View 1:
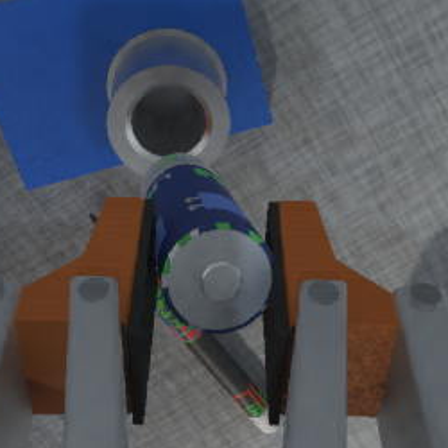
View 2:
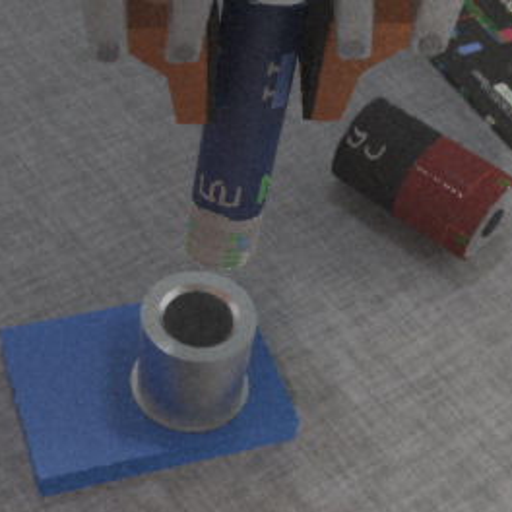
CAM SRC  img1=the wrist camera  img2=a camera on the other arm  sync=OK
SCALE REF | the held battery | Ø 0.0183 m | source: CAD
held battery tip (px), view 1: x=179, y=190
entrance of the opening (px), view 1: x=169, y=124
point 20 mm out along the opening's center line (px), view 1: x=170, y=152
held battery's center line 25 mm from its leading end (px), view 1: x=191, y=216
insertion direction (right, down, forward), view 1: [-0.11, -0.40, 0.91]
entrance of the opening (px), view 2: x=199, y=315
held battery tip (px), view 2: x=218, y=250
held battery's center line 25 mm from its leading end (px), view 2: x=235, y=162
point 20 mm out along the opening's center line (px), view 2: x=205, y=268
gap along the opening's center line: 32.2 mm
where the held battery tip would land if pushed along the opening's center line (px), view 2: x=206, y=328
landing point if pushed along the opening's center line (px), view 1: x=176, y=140

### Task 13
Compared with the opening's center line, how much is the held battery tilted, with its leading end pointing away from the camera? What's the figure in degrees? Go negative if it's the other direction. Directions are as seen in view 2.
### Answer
-13.4

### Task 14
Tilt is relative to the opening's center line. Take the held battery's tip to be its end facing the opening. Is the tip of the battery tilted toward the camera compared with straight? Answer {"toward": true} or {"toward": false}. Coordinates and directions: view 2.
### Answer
{"toward": true}

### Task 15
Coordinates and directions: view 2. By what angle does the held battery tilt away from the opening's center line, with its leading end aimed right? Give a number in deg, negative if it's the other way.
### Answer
-2.1

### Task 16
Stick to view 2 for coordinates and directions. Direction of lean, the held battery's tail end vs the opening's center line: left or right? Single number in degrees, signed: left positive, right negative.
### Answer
-2.1

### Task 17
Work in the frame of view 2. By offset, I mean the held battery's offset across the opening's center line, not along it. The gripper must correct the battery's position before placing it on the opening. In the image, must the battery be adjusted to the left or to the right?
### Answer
To the left

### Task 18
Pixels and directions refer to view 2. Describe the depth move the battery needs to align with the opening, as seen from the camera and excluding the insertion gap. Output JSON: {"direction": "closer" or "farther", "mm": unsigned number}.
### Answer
{"direction": "farther", "mm": 4.4}

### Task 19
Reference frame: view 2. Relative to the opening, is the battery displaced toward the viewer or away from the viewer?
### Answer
Toward the viewer
